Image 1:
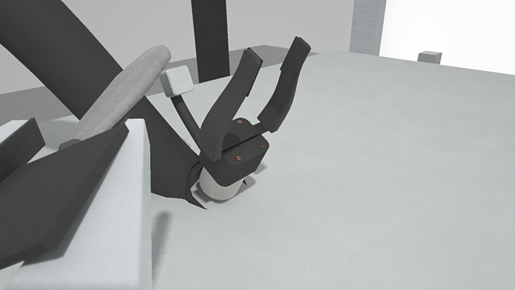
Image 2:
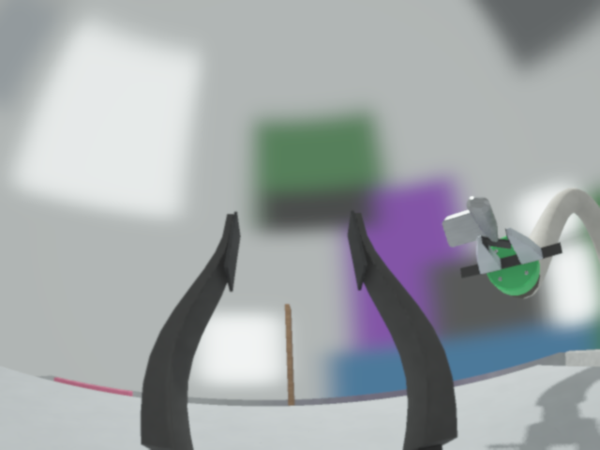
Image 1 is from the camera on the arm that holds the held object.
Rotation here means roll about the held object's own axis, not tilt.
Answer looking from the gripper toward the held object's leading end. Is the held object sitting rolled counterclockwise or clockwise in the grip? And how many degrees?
Counterclockwise, 21°
